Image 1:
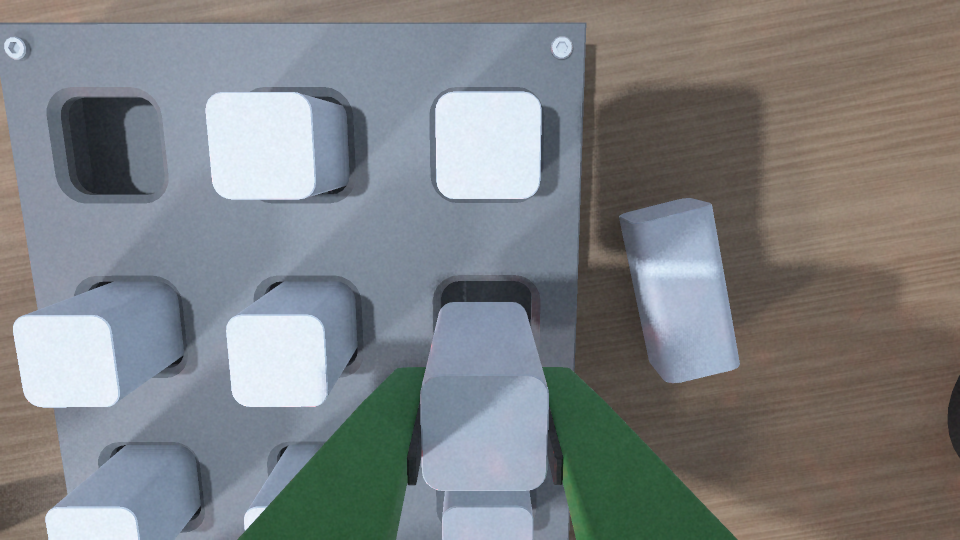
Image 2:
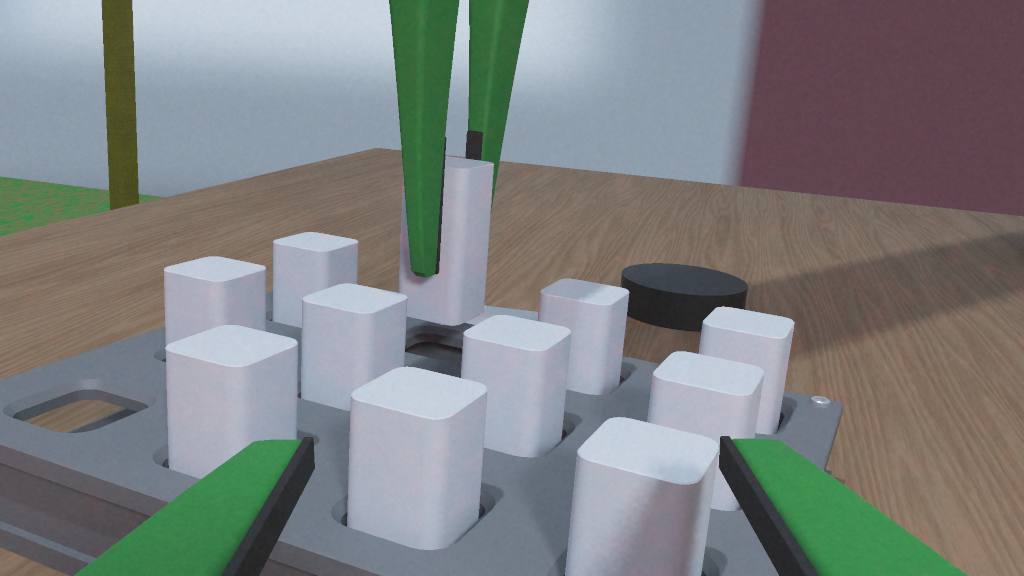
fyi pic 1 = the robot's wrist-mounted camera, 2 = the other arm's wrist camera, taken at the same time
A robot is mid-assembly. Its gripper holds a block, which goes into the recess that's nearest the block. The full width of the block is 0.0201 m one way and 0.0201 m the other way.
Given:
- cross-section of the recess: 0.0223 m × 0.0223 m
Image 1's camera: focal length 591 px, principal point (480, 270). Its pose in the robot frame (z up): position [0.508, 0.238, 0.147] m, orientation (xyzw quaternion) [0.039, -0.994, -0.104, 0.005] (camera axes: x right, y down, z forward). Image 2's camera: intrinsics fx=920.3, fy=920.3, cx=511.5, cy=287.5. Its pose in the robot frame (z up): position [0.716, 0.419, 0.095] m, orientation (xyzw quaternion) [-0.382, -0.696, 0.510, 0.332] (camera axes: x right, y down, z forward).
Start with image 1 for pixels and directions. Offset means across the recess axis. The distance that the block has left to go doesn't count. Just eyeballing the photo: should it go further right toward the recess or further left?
It should go further right.

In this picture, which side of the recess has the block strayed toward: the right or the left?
It has strayed toward the left.

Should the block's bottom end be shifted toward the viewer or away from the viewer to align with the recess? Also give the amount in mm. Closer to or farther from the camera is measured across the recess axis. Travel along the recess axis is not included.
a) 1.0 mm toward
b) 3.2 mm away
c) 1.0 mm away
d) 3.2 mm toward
a

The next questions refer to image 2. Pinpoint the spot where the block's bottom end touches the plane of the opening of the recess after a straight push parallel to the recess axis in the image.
(439, 343)

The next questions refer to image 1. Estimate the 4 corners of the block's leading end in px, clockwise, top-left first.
(438, 301), (527, 301), (525, 385), (439, 385)

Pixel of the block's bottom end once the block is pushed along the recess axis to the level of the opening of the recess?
(482, 331)

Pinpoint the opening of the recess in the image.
(486, 327)

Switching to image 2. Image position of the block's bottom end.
(441, 312)

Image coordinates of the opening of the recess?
(438, 342)

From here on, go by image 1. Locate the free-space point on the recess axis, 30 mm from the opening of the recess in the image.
(488, 373)

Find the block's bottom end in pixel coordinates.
(482, 344)

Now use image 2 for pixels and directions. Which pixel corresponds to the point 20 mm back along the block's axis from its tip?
(445, 244)

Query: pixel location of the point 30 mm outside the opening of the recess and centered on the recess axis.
(443, 241)

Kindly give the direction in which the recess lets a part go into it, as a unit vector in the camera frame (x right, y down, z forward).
[-0.07, 0.96, 0.26]

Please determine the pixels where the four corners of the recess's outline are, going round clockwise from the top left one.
(384, 344), (423, 325), (489, 339), (453, 360)

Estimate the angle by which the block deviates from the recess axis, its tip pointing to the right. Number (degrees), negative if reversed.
0
